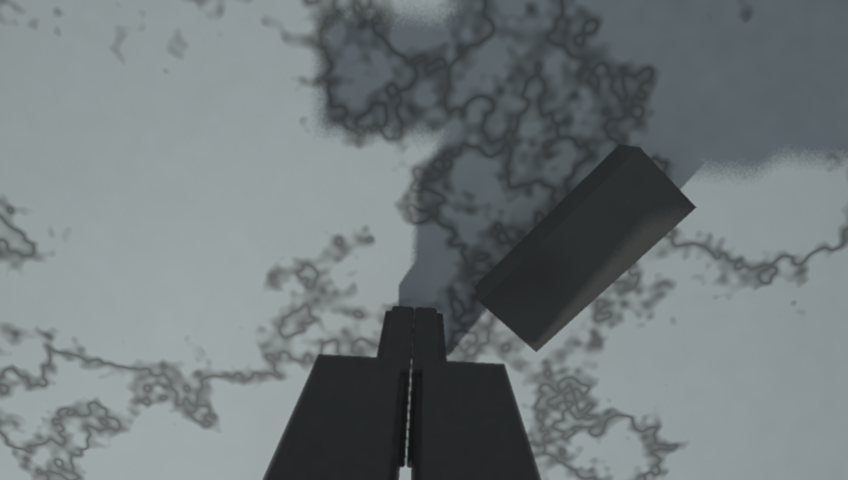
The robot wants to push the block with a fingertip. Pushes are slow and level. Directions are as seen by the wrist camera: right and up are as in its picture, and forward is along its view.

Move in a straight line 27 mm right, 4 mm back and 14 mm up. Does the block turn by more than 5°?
No.
